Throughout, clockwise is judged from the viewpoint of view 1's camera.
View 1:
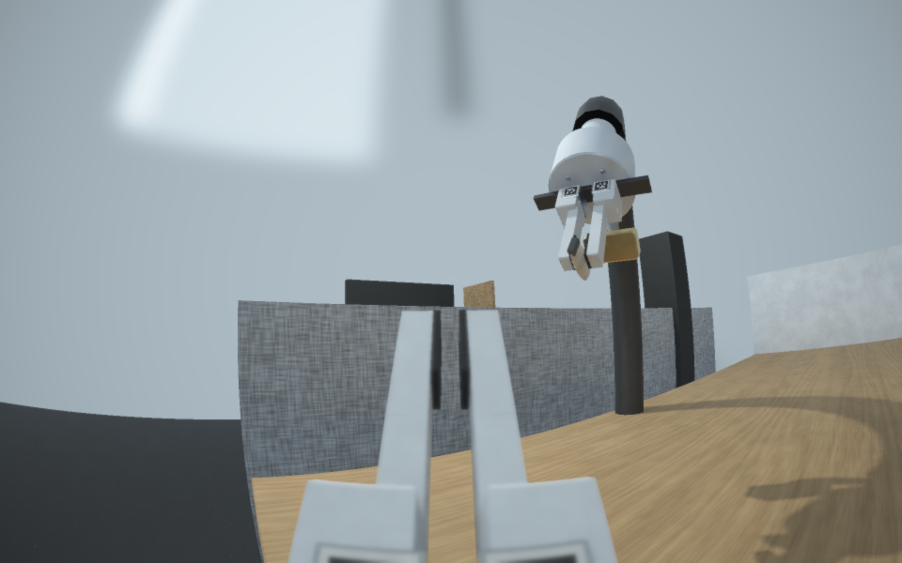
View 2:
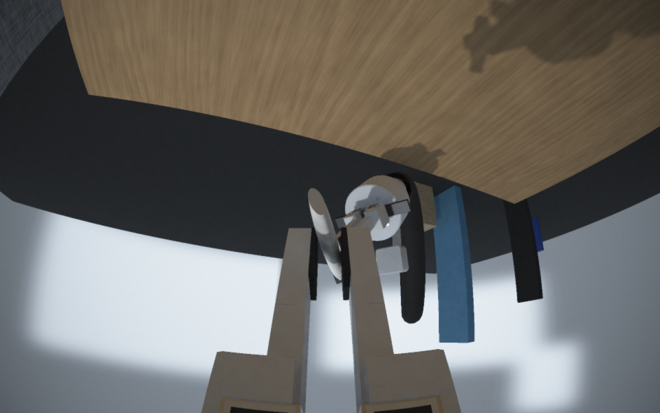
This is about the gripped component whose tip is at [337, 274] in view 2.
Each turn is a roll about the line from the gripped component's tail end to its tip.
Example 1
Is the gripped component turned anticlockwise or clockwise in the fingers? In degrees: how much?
20 deg clockwise

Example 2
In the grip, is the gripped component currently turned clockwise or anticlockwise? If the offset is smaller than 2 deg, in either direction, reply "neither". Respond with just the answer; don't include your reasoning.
Clockwise
